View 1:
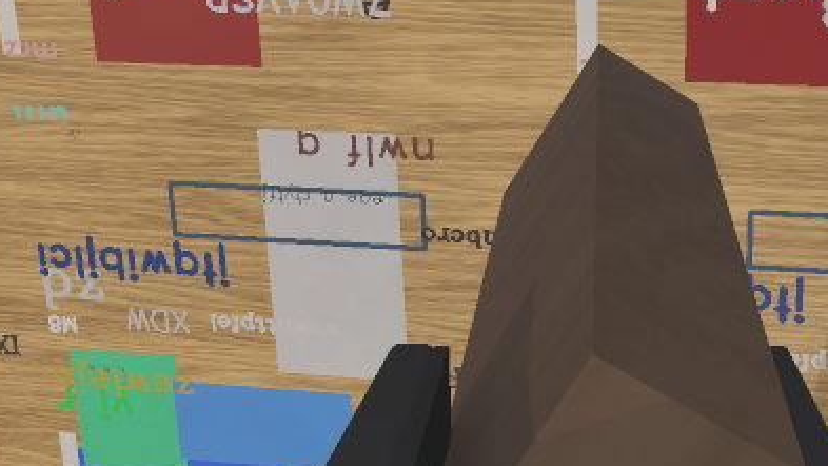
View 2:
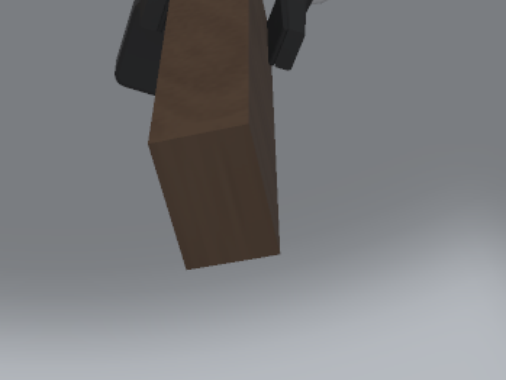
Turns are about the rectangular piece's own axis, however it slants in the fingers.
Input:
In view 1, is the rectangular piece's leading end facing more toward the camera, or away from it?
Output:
Away

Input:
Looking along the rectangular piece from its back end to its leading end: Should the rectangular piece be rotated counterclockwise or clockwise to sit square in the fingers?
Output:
Counterclockwise

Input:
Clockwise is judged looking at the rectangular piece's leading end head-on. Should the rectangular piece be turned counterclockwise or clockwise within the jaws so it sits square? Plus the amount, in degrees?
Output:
31° clockwise

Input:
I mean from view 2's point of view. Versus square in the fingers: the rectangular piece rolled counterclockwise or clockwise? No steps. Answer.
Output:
Counterclockwise

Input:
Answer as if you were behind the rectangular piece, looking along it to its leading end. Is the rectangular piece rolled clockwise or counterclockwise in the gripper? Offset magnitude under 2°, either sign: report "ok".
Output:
Clockwise
